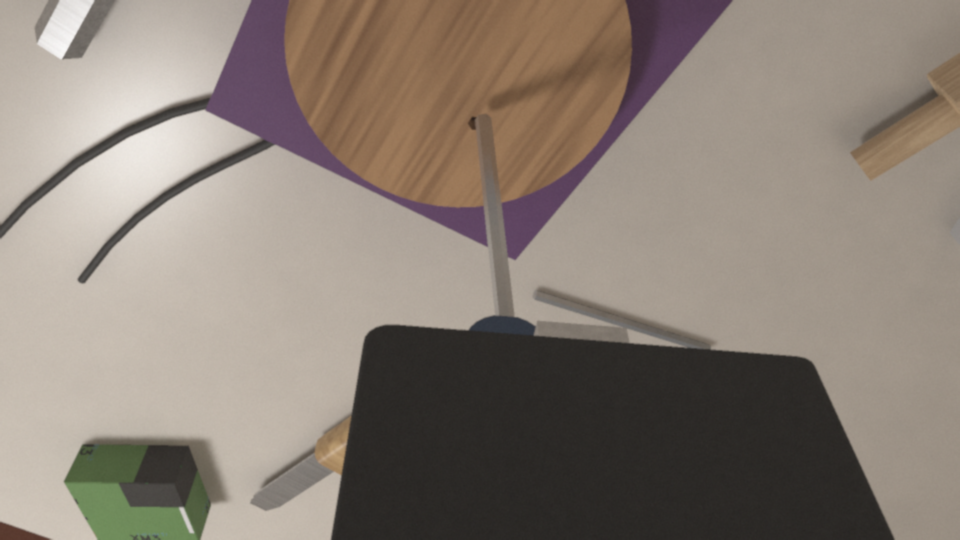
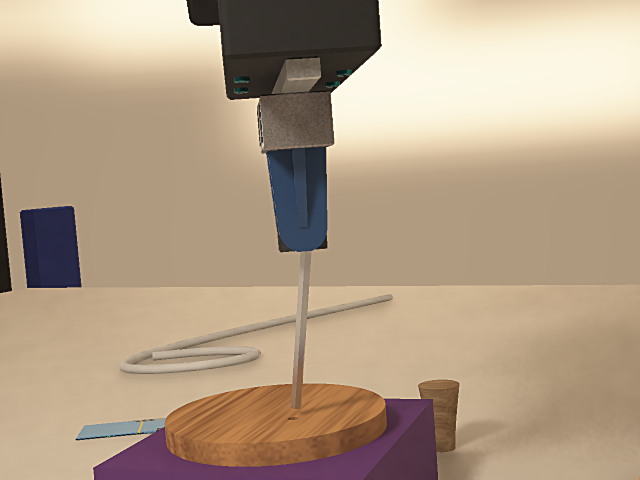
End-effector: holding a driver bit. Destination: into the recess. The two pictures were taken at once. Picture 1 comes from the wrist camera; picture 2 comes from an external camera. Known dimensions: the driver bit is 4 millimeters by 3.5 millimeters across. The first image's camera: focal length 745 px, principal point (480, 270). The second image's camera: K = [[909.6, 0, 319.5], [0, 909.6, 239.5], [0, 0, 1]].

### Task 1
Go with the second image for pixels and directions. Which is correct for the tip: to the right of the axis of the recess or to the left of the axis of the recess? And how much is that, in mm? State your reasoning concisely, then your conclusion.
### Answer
Tip at (295, 406), recess at (293, 418)
Gap along the axis ≈ 3.3 mm
Pushed straight in, it lands at (296, 415)
Its miss has a component of 3.4 px right
Scale that way ≈ 2.79 px/mm
Offset = 3.4 / 2.79 = 1.2 mm
Final answer: right, 1.2 mm
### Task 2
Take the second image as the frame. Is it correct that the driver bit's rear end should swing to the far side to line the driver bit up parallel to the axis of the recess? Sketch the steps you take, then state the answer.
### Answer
If it were straight, the driver bit would be seen about 76° from end-on
It's seen about 59° from end-on
Its rear end leans 76 - 59 = 17° to the near side, so its tip points to the far side
Final answer: yes
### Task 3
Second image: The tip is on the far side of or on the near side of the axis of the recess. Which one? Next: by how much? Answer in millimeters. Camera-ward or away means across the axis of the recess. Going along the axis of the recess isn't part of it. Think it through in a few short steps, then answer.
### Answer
The second image: tip at (295, 406), recess at (293, 418)
The first image: tip at (483, 118), recess at (476, 123)
Let g be the gap along the axis, d the offset away from the second image's camera, and s the offset to the right in the second image
s ≈ 1.2 mm
In the second image it looks 4.1 mm out along the axis: 0.97 g + 0.26 d = 4.1
In the first image it looks -1.2 mm out along the axis: 0.49 g - 0.86 d + 0.13 s = -1.2
Solving: g = 3.3 mm, d = 3.5 mm
Final answer: far side, 3.5 mm
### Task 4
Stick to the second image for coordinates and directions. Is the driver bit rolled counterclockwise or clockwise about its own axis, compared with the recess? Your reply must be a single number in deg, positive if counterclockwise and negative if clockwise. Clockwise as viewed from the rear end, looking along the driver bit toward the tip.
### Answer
+11
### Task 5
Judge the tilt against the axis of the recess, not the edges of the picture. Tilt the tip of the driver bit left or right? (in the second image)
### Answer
Right
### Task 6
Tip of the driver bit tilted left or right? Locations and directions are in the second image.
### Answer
Left
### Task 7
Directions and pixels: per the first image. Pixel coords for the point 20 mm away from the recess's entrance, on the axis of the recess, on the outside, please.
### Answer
(475, 166)
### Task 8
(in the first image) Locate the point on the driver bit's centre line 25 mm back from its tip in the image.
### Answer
(492, 199)
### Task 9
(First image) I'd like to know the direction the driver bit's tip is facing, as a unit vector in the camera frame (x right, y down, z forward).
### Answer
[-0.08, -0.84, 0.53]
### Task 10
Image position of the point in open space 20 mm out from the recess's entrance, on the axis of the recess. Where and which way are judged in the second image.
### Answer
(289, 363)
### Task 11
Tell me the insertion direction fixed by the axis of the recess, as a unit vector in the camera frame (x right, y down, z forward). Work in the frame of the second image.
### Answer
[0.07, 0.99, 0.07]
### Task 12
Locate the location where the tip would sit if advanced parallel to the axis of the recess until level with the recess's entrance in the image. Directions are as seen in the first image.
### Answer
(483, 111)
